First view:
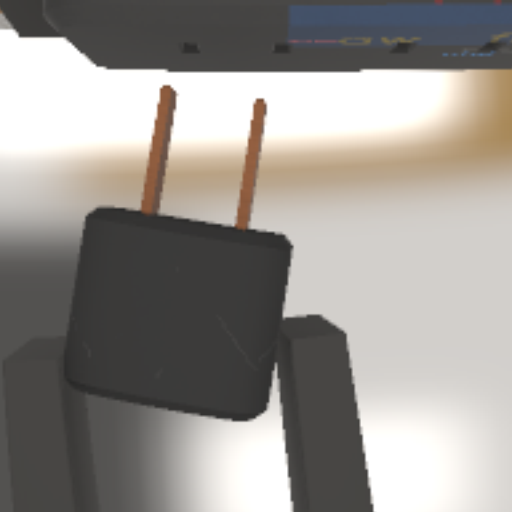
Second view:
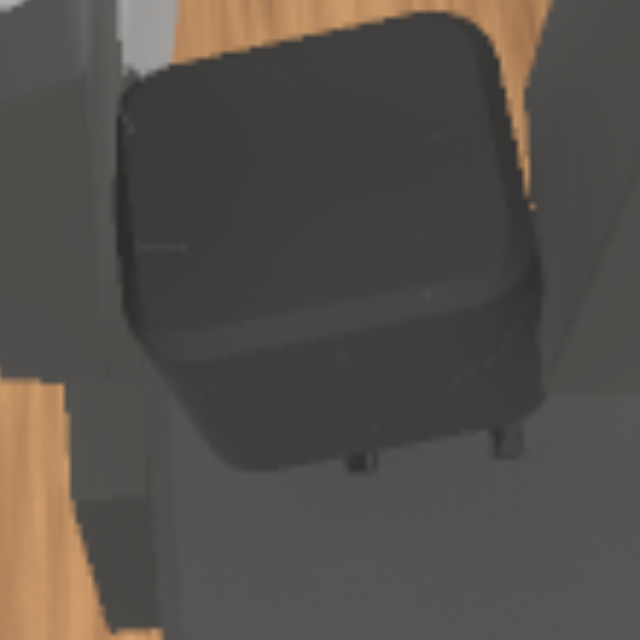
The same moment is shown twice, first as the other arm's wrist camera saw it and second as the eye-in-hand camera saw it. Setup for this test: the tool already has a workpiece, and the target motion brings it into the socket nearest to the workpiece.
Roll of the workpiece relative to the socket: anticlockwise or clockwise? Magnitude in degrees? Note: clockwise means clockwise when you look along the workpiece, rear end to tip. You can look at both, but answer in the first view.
anticlockwise, 2°
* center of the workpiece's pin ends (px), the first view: (215, 94)
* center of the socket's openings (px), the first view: (235, 48)
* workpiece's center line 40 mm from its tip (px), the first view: (170, 381)
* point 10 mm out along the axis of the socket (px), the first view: (235, 120)
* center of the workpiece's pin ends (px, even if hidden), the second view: (400, 404)
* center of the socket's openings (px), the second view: (431, 425)
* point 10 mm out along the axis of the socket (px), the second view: (433, 379)
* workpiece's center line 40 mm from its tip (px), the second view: (314, 182)
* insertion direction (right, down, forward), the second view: [0.07, 0.45, 0.89]
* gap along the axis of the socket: 6.3 mm
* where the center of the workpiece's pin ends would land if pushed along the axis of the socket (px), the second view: (400, 431)
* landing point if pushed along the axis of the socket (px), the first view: (216, 48)
